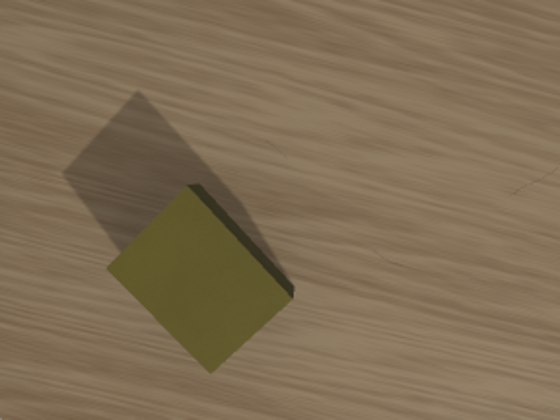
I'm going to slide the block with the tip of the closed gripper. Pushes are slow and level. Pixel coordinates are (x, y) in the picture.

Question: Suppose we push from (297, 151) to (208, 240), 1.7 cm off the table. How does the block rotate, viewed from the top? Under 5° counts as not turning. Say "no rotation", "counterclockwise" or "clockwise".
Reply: counterclockwise
